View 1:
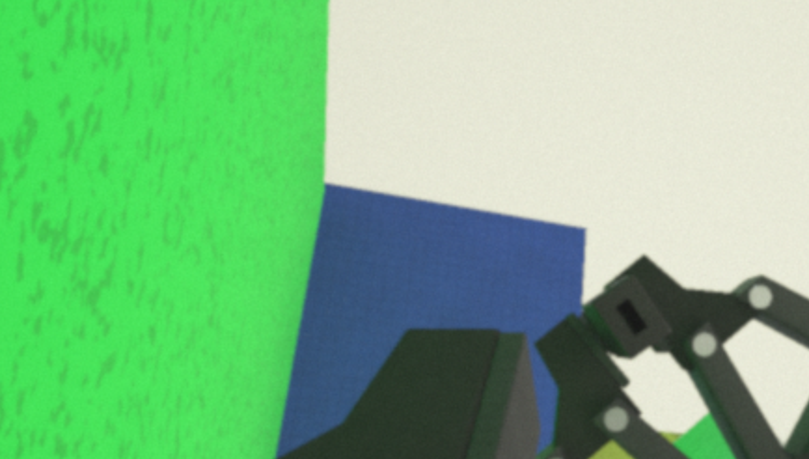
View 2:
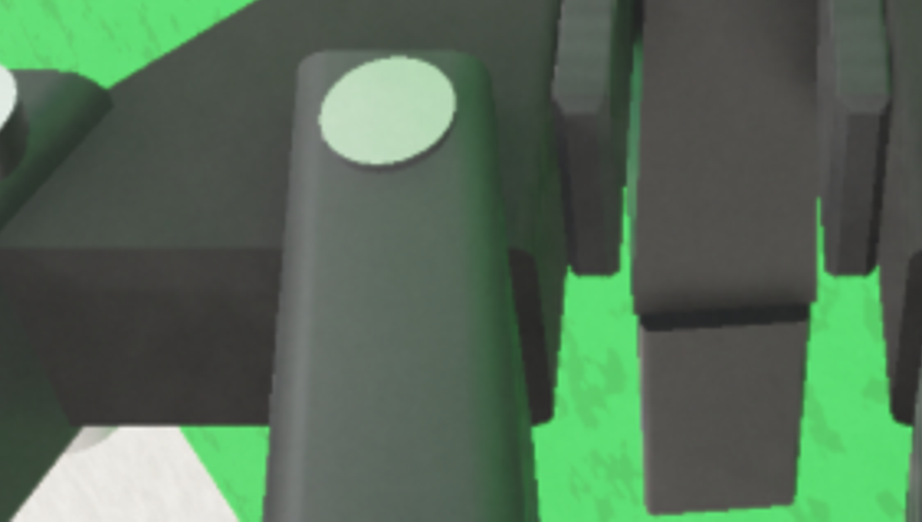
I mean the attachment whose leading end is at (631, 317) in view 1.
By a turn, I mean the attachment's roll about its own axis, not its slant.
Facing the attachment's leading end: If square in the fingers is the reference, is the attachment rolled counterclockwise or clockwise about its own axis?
Clockwise
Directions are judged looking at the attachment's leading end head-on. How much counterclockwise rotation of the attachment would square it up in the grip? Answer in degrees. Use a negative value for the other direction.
+5
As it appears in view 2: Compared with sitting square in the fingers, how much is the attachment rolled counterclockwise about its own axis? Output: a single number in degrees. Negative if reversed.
+5
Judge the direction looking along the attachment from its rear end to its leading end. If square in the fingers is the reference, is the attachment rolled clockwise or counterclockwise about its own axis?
Counterclockwise
